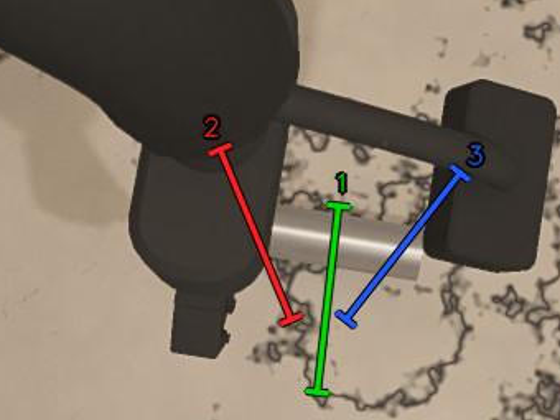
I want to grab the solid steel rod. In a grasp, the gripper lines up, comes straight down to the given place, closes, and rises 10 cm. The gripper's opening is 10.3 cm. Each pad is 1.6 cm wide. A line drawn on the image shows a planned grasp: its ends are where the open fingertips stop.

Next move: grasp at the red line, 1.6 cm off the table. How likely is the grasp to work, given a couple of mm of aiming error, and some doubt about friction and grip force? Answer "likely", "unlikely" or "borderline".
unlikely
